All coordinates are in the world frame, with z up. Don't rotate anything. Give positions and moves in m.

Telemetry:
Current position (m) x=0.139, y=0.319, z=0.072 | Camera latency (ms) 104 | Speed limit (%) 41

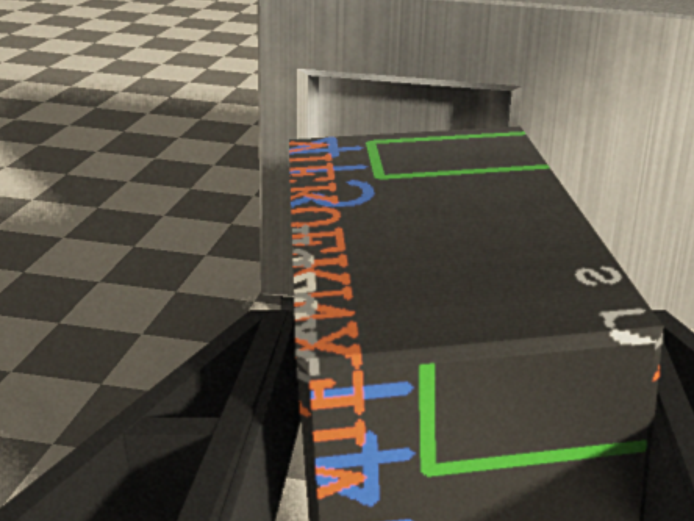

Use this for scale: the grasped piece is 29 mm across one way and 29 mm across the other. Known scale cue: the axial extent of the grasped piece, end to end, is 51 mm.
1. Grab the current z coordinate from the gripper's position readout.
0.072 m
